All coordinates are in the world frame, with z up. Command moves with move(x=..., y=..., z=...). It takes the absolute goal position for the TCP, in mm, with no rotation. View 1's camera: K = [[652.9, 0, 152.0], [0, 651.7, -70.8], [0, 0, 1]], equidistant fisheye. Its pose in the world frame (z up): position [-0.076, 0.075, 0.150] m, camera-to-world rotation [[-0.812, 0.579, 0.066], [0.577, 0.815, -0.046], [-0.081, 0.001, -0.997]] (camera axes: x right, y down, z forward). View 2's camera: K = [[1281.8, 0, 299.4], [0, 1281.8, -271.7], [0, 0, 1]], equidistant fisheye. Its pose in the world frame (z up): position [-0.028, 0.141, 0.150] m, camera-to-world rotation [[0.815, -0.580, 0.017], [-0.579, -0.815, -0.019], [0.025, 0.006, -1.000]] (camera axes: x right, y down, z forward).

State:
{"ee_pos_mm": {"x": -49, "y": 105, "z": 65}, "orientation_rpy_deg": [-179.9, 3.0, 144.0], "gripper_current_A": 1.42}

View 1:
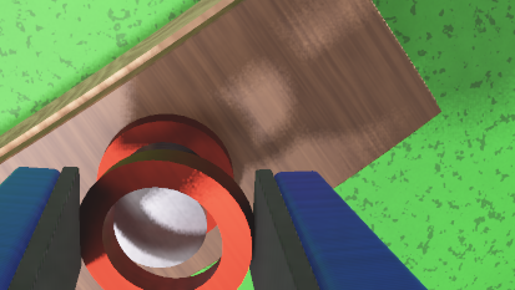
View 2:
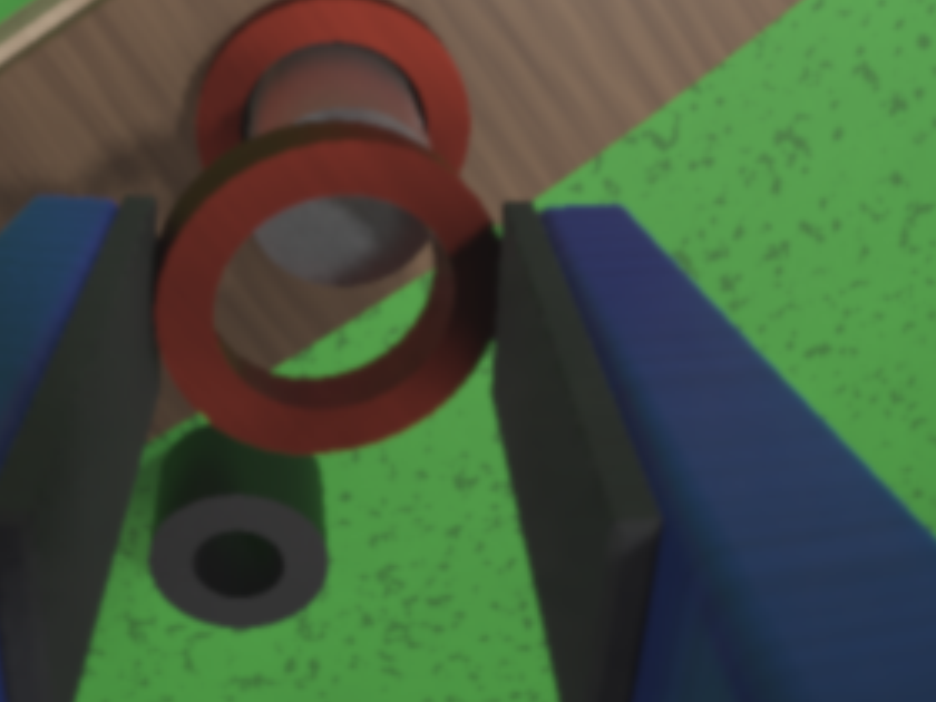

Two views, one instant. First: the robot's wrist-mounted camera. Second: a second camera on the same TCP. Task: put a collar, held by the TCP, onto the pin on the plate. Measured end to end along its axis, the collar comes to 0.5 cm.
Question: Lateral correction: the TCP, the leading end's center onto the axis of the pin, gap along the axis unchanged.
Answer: move(x=-45, y=106, z=65)

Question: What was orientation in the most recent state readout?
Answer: [-179.9, 3.0, 144.0]
